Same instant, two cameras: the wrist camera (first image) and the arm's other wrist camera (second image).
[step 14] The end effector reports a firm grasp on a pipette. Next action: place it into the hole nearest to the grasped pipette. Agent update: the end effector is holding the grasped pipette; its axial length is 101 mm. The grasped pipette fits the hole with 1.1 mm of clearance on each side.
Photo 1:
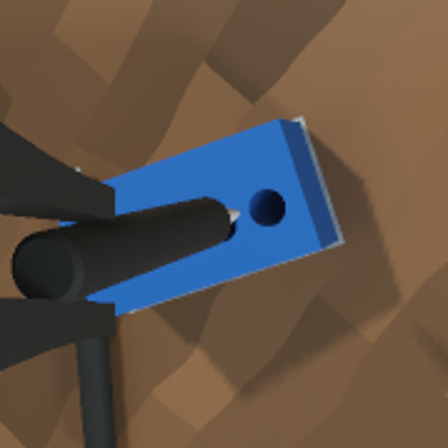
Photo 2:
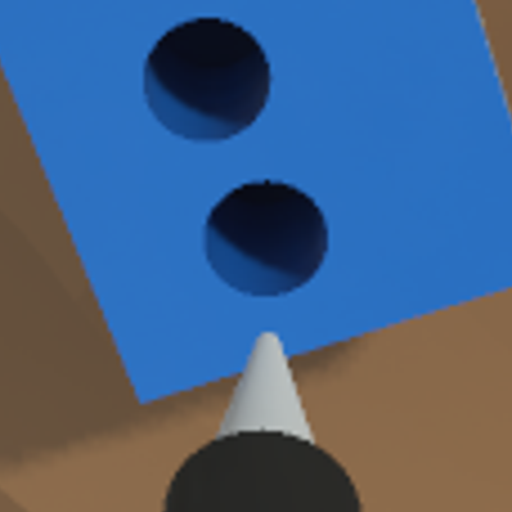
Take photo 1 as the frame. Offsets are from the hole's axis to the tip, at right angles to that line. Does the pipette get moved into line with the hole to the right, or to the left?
right
